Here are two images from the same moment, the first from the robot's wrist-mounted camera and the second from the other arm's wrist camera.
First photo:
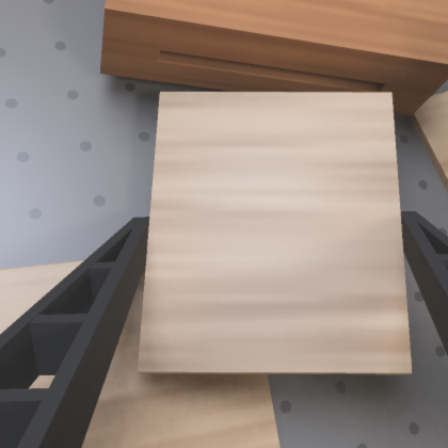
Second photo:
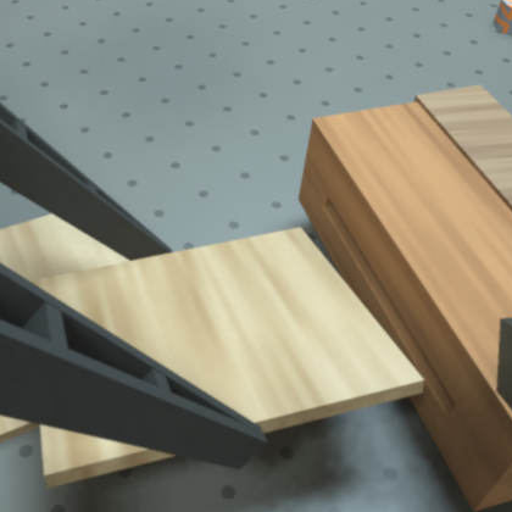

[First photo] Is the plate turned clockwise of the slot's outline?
No.
